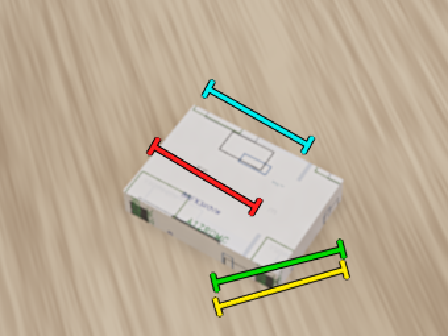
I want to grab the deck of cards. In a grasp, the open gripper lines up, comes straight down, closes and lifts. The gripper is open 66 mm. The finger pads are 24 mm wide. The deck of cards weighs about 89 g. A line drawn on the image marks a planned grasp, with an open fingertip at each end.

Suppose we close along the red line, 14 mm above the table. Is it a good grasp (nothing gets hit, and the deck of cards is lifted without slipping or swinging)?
No.
